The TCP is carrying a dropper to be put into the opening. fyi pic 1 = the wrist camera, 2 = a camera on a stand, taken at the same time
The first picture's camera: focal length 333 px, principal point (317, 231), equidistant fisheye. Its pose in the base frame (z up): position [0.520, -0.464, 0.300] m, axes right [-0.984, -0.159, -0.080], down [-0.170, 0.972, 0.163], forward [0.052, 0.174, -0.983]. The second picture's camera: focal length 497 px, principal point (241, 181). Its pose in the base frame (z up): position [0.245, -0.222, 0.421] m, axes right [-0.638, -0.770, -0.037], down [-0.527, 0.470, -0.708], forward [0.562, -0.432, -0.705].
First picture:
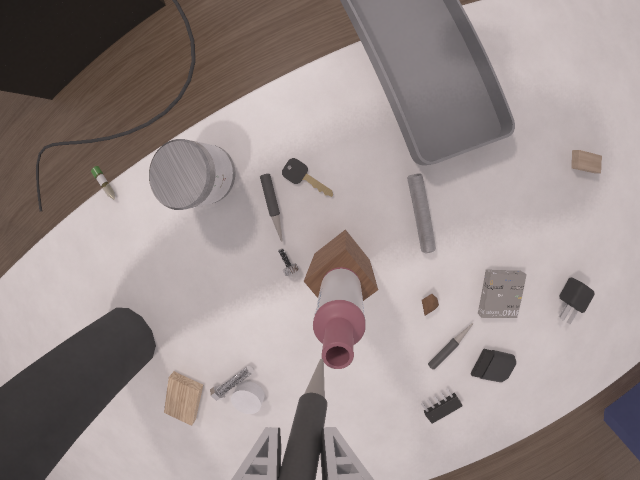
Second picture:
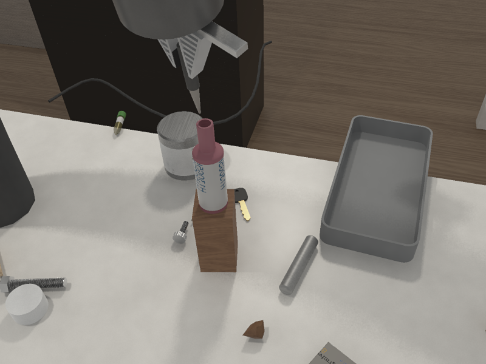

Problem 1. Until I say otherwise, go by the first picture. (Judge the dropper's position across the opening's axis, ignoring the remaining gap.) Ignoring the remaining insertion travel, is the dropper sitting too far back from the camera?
No.

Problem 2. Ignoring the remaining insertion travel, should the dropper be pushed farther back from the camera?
Yes.

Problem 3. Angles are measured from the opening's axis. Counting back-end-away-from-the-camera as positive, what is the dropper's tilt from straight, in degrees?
5.0 degrees

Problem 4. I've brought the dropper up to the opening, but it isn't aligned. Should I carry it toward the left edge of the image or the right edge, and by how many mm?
The right edge, 6 mm

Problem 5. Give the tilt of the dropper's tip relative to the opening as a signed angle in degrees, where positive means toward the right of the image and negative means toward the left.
+2.2°

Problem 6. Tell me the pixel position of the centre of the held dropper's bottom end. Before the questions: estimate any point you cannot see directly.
(321, 360)

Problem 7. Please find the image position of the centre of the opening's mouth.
(337, 356)

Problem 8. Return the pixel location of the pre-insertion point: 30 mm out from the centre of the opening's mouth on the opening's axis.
(335, 399)

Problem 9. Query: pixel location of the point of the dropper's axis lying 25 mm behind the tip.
(313, 402)

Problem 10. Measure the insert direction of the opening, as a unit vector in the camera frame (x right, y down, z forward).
[0.08, -0.16, 0.98]

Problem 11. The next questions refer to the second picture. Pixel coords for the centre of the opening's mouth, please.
(204, 123)

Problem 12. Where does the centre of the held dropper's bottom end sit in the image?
(199, 113)

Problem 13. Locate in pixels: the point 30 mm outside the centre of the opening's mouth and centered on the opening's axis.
(201, 91)

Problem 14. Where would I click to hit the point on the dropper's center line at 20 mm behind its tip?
(194, 92)

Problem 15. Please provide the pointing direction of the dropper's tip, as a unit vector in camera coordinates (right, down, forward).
[0.13, 0.68, 0.72]

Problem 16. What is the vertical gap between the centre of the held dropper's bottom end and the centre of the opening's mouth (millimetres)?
6

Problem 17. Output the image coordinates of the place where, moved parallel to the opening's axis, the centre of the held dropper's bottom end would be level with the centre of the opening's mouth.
(200, 119)

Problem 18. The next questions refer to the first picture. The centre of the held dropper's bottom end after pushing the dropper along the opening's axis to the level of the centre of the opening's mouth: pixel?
(322, 352)
